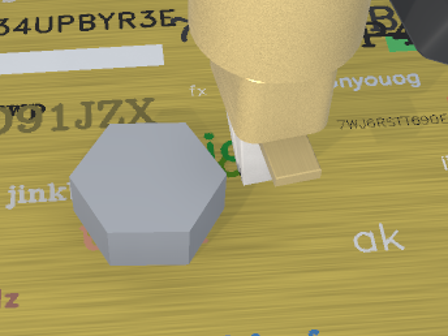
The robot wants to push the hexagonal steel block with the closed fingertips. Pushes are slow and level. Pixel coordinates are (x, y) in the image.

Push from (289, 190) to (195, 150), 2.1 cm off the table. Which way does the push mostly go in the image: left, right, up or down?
left

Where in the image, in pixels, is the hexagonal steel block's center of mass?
(148, 192)

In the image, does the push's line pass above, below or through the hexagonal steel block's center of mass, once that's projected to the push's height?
Above it

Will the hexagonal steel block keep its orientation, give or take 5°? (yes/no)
no
